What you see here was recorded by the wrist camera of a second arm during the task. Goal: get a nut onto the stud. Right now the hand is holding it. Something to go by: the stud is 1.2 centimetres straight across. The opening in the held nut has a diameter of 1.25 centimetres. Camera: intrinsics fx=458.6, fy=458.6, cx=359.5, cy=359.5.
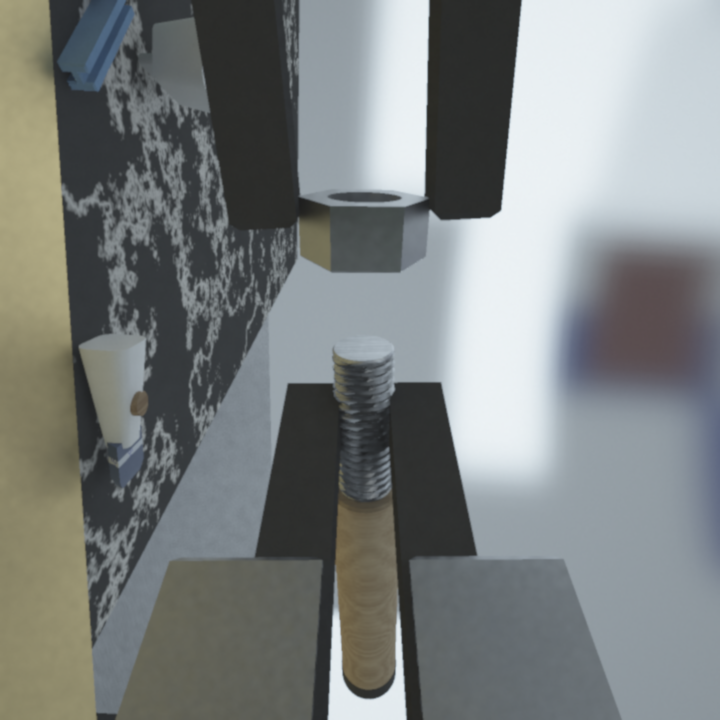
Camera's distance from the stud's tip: 8.5 cm
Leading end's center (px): (363, 257)
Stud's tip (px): (363, 347)

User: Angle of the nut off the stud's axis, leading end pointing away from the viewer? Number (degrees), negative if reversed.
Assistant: 0

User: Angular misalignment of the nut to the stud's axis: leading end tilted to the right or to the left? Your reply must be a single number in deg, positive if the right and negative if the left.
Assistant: -2
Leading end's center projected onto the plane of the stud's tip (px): (364, 339)
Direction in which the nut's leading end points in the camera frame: [-0.02, 0.89, 0.46]
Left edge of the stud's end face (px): (332, 347)

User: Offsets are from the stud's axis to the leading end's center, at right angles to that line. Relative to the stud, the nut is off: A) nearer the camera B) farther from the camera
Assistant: B
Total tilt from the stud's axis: 2°
